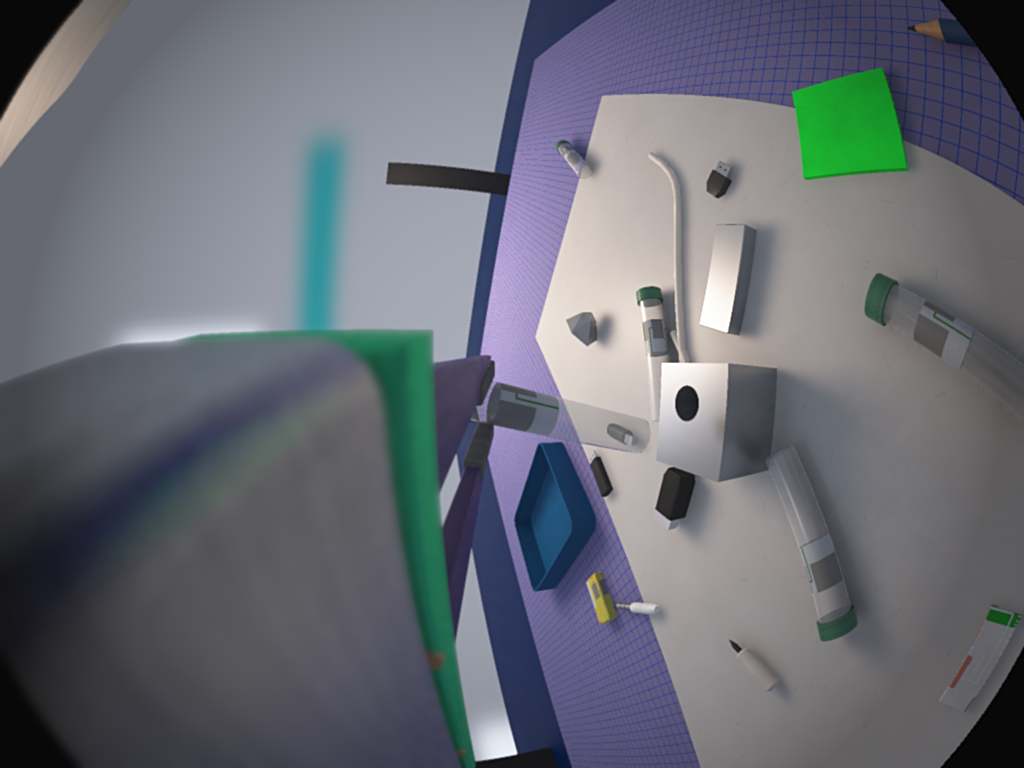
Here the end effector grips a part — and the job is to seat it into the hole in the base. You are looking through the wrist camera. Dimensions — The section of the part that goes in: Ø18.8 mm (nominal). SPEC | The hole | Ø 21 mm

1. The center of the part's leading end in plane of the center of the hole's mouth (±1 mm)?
no
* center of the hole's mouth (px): (686, 403)
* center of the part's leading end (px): (640, 436)
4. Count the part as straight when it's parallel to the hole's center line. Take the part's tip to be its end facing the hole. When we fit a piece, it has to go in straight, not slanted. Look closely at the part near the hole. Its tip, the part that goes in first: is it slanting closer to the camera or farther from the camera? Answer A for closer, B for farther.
B
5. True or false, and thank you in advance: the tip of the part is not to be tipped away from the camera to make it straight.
True
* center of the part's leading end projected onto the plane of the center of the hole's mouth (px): (686, 433)
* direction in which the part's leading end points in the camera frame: [0.93, 0.24, 0.29]
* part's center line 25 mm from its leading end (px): (601, 427)
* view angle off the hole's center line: 45.9°
